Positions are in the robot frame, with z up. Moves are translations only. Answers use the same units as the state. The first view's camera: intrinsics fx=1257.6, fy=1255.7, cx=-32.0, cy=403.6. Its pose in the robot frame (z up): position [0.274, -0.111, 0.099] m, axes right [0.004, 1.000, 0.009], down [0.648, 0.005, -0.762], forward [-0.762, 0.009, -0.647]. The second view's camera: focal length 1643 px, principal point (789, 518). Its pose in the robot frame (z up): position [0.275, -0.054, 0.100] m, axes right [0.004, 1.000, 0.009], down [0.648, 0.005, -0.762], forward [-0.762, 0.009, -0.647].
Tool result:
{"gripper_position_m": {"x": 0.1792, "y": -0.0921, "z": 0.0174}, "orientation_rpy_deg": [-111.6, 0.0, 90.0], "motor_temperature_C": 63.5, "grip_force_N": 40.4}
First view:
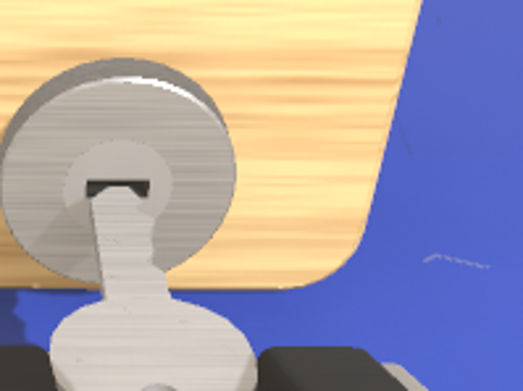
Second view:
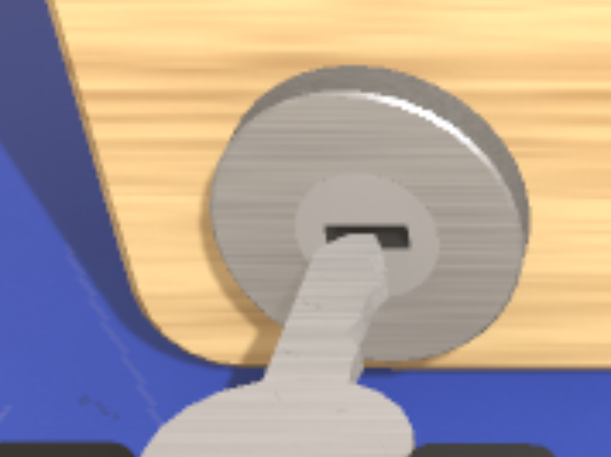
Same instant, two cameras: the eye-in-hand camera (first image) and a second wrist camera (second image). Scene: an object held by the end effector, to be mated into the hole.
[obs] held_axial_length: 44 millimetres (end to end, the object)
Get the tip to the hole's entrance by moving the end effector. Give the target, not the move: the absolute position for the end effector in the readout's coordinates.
{"x": 0.1778, "y": -0.0920, "z": 0.0173}
